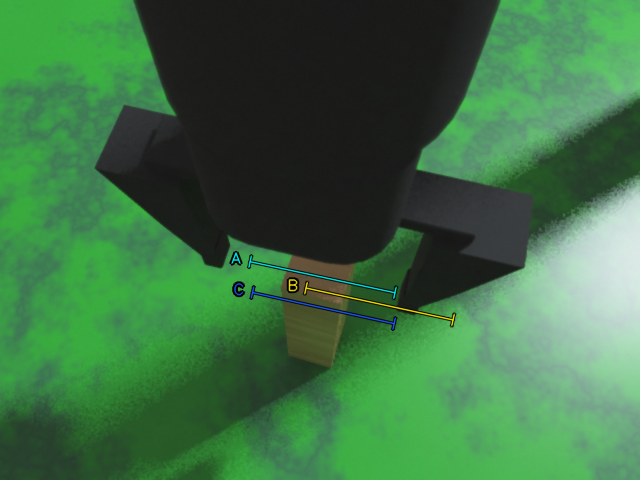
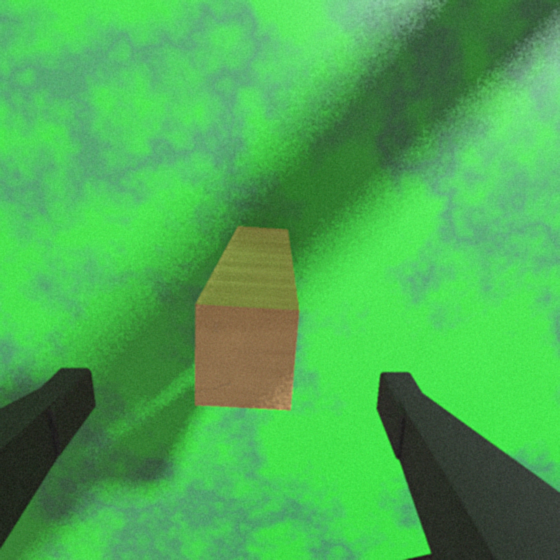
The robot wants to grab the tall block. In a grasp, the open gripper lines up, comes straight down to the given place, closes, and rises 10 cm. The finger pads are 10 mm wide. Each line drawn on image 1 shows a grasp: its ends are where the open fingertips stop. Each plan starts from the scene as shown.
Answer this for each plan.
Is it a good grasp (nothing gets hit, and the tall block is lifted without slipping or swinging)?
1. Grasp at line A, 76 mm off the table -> Yes
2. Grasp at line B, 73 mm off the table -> No
